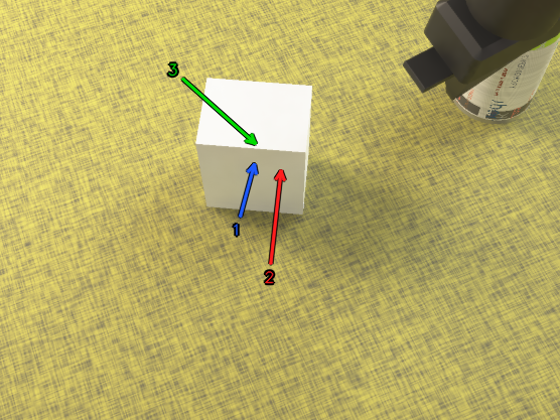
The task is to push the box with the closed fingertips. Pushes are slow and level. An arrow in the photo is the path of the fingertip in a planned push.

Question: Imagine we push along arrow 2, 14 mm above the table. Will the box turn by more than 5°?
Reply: Yes

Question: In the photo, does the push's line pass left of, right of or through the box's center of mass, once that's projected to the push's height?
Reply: Right of it

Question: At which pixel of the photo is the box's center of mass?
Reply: (256, 149)
